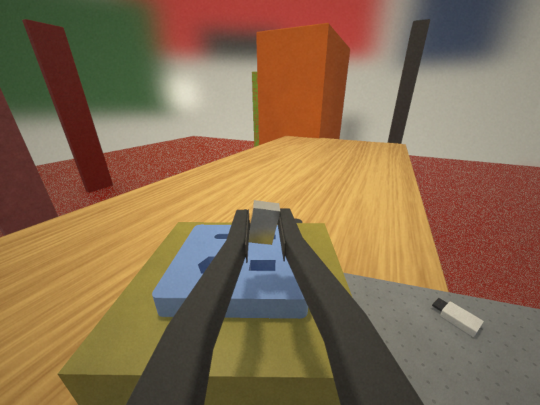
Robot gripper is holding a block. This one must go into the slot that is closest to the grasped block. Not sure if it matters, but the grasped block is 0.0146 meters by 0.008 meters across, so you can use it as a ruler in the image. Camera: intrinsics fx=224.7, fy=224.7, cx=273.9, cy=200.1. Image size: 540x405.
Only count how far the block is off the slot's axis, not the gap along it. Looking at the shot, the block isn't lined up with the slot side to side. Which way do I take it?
Right
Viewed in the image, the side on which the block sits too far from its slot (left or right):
Left
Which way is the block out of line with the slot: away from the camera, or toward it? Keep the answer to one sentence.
It is out of line toward the camera.
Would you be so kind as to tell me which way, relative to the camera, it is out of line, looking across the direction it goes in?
Toward the camera
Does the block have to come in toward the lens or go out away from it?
out
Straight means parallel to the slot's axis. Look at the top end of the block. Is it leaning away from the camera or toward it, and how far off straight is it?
Toward the camera, 7 degrees
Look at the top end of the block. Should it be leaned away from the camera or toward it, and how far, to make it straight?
Away from the camera, 7 degrees
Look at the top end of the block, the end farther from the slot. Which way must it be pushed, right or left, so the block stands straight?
Left
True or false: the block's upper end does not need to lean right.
true
